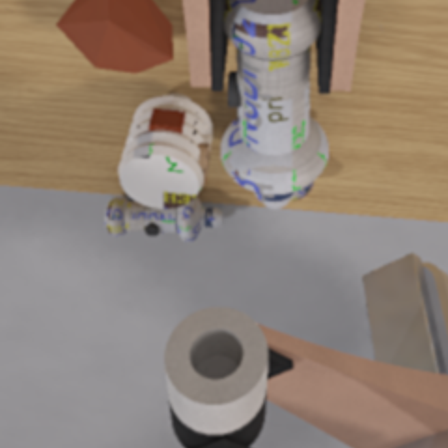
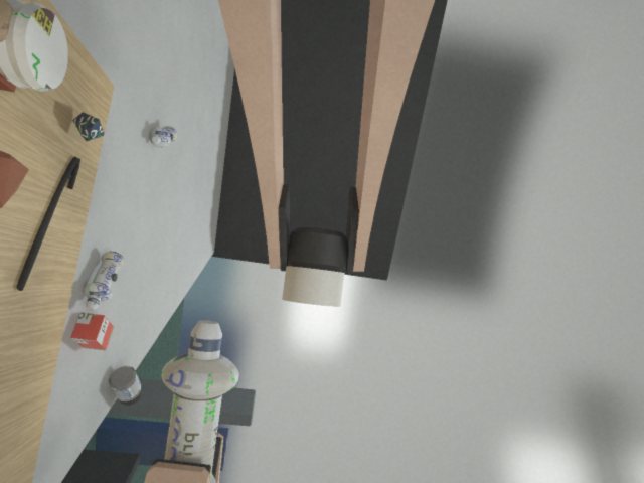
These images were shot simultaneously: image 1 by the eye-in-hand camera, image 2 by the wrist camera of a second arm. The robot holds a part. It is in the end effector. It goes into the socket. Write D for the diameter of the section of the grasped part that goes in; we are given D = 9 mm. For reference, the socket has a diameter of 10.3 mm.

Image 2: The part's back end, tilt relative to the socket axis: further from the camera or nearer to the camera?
Further
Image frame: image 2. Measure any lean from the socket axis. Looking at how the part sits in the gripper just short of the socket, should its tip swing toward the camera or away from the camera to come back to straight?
Its tip should swing 2° away from the camera.
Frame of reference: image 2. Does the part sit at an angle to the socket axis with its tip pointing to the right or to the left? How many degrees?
0 deg
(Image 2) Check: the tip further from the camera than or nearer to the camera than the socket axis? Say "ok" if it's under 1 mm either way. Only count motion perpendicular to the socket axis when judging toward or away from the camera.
Nearer
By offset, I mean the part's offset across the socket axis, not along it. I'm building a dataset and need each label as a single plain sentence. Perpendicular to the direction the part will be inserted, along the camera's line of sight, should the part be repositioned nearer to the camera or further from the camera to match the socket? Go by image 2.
It should be repositioned further from the camera.
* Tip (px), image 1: (275, 198)
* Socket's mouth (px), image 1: (216, 353)
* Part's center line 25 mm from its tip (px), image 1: (274, 114)
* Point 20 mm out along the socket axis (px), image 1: (214, 291)
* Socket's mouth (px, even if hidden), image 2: (311, 302)
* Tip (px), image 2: (208, 322)
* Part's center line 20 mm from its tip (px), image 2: (199, 390)
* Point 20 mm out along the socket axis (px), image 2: (303, 364)
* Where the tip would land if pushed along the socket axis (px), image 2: (212, 293)
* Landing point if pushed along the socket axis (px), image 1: (274, 223)
